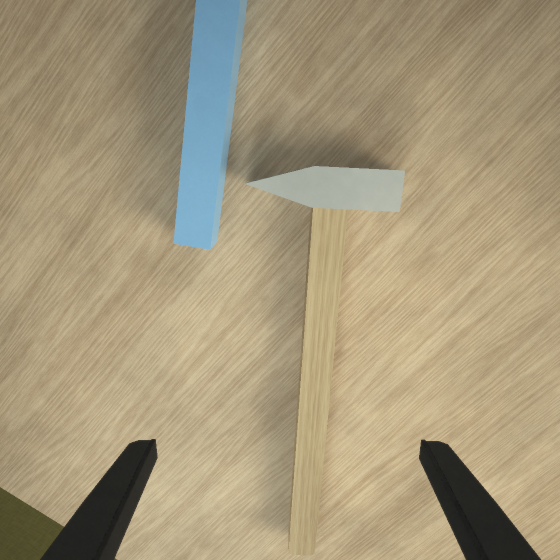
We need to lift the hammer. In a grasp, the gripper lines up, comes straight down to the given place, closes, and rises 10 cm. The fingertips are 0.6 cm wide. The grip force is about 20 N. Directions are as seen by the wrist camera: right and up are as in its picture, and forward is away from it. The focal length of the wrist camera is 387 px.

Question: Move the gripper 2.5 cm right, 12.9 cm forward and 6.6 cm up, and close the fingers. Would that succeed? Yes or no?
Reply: Yes
